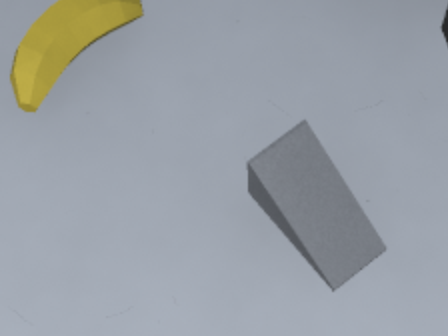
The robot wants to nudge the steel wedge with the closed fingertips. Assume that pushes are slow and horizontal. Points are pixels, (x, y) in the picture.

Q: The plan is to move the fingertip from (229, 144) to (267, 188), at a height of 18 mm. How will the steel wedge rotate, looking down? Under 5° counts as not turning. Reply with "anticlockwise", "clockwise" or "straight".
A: anticlockwise
